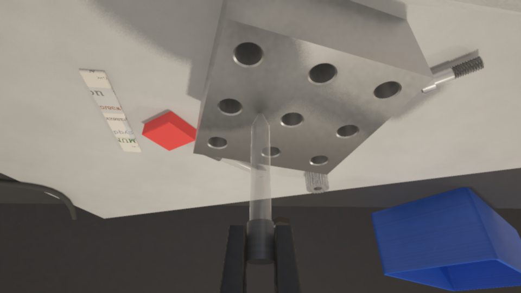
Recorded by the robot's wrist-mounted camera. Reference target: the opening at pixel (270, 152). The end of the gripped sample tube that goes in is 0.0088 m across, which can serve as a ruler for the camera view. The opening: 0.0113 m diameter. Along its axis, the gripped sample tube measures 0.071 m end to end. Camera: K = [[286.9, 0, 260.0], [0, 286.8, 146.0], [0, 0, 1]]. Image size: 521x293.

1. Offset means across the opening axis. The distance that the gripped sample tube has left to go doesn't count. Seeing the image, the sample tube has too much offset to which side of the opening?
The left

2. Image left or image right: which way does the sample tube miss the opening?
Image left

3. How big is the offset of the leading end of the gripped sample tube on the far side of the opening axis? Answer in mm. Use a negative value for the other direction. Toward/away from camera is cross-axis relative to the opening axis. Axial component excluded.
-37

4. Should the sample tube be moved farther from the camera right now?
Yes

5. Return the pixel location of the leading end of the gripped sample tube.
(260, 114)

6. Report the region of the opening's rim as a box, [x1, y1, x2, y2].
[261, 147, 280, 157]

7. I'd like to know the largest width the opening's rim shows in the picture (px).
18

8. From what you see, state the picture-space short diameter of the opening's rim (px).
10

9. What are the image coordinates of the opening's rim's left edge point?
(261, 152)

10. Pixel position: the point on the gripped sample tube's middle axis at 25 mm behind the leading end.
(260, 156)

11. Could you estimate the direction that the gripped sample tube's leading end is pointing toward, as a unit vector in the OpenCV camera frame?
[0.00, -0.84, 0.55]

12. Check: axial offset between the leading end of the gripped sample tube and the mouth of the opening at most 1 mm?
yes

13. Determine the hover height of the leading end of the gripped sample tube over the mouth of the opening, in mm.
0

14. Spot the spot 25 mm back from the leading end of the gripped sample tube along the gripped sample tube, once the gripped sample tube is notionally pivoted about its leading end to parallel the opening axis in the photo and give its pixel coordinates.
(260, 156)

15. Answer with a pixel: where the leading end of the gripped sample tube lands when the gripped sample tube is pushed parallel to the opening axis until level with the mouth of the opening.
(260, 114)
